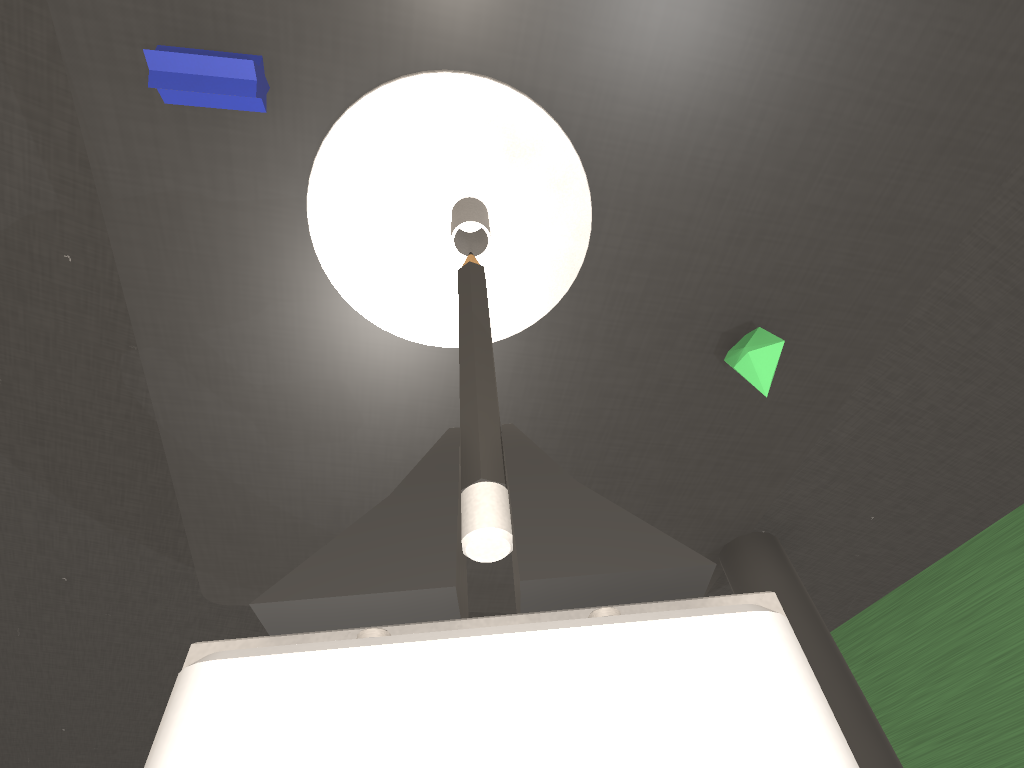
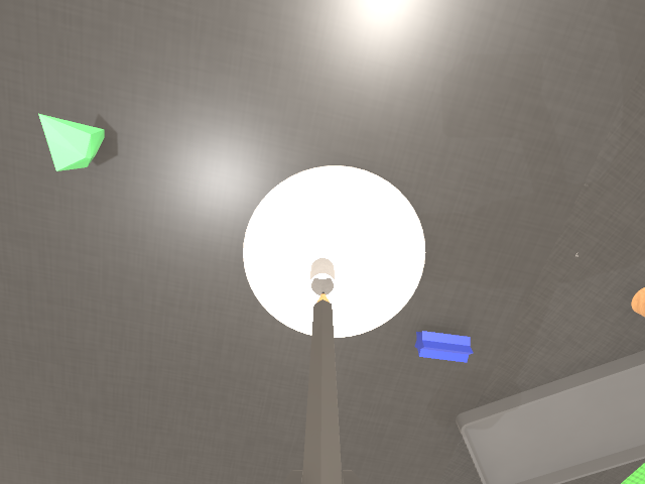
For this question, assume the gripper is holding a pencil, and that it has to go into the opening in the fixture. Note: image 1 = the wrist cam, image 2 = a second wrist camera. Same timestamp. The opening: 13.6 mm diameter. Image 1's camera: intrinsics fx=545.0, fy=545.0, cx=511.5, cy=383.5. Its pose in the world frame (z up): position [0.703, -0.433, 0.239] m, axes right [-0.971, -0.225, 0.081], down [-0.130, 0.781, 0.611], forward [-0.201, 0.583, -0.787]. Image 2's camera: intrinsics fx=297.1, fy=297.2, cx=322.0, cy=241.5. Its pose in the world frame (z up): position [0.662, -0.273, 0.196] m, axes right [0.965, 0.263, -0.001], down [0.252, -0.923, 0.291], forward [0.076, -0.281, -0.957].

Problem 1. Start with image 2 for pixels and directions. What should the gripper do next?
It's lined up and straight, so slide it straight in.
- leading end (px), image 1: (470, 253)
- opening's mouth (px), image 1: (471, 240)
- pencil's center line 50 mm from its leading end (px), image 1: (474, 321)
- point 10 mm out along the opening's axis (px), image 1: (471, 251)
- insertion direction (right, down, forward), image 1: [-0.08, -0.61, 0.79]
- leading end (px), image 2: (323, 292)
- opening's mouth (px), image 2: (322, 285)
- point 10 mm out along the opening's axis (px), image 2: (322, 293)
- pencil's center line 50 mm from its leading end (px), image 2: (323, 347)
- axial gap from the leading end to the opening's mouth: 10.3 mm
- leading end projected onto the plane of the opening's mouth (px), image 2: (323, 284)
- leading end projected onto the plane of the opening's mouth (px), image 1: (470, 242)
